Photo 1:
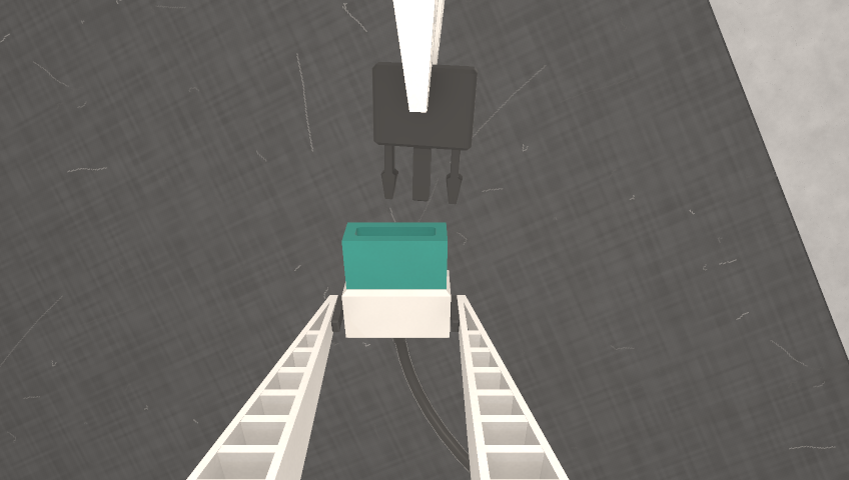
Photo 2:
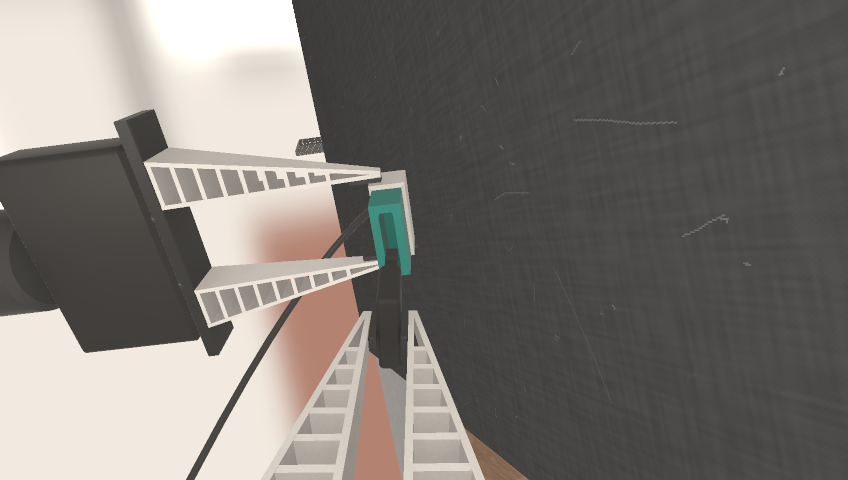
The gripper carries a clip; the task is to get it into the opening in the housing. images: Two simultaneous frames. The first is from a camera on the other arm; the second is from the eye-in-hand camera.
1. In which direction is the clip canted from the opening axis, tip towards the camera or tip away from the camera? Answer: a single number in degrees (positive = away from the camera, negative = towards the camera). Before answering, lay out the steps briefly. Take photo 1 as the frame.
Tip at (421, 198)
20 mm back along its center line: (423, 136)
If it were straight, that would be at (420, 137)
The difference has a component of 0.2 px away from the camera
At about 0.99 px/mm, that's 0.2 / 0.99 = 0.2 mm
Its rear end leans asin(0.2 / 20) = 1° that way, so its tip points towards the camera
Final answer: -1

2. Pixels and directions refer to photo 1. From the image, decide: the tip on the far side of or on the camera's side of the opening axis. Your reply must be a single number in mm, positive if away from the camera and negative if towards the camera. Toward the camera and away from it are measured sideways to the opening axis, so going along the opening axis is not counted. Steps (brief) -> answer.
Photo 1: tip at (421, 198), opening at (395, 231)
Photo 2: tip at (392, 272), opening at (389, 241)
Let g be the gap along the axis, d the offset away from photo 1's camera, and s the offset to the right in photo 1
s ≈ 8.4 mm
In photo 1 it looks 10.2 mm out along the axis: 0.88 g + 0.47 d - 0.01 s = 10.2
In photo 2 it looks 2.5 mm across the axis (right is positive): 0.96 d + 0.28 s = 2.5
Solving: g = 11.6 mm, d = 0.2 mm
Final answer: 0.2

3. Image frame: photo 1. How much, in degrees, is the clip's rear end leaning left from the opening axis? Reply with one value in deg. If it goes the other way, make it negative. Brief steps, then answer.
Tip at (421, 198)
20 mm back along its center line: (423, 136)
If it were straight, that would be at (420, 137)
The difference has a component of 2.2 px right
At about 3.36 px/mm, that's 2.2 / 3.36 = 0.7 mm
Its rear end leans asin(0.7 / 20) = 2° that way, so its tip points left
Final answer: -2

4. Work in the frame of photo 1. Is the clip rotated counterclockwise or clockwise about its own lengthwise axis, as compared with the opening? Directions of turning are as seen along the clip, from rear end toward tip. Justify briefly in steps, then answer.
Across its tip, its midline runs from (385, 195) to (456, 201)
Matched to the opening, that would run from (385, 197) to (456, 199)
So it's rolled about 7° clockwise
Final answer: Clockwise
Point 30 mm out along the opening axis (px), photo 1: (392, 142)
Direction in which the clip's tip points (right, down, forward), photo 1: [-0.03, 0.88, 0.48]
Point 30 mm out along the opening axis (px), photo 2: (385, 278)
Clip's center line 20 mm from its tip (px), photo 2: (391, 301)
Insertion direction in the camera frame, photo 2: [-0.01, -0.44, 0.90]
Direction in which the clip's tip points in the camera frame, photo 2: [-0.03, -0.47, 0.88]
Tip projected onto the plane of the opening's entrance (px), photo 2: (394, 259)
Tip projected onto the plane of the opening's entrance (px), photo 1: (421, 230)
